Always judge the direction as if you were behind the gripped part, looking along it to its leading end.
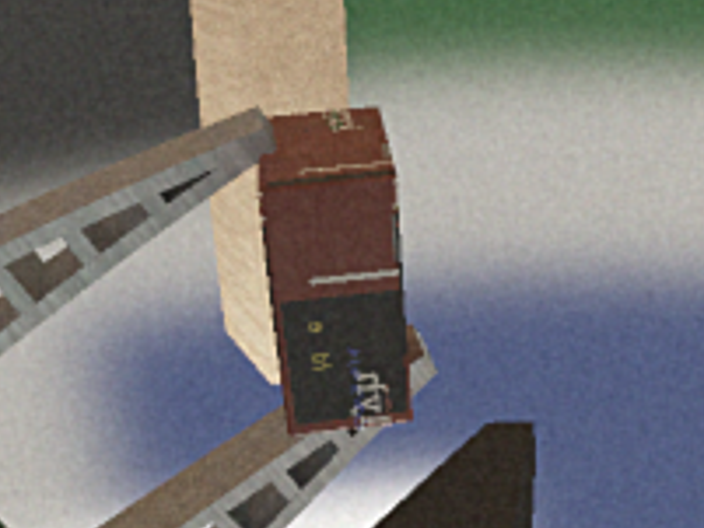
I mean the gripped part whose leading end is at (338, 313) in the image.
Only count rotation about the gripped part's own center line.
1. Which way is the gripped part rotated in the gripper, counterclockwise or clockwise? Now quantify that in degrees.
counterclockwise, 28 deg
